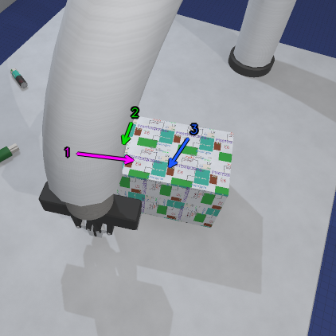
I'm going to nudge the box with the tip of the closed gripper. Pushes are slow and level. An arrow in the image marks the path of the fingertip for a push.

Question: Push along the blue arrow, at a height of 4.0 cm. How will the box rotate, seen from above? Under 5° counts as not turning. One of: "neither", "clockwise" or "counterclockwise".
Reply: neither
